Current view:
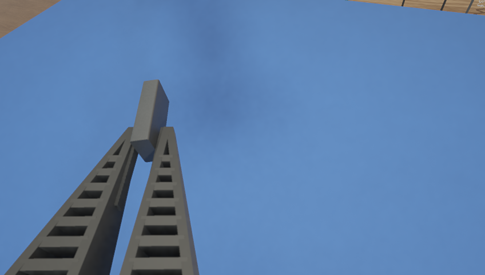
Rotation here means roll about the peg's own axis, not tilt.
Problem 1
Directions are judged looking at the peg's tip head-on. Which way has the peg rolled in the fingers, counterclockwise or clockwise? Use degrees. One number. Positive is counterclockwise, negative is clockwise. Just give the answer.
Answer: -7

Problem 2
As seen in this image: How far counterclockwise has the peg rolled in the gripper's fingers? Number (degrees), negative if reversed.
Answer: 7
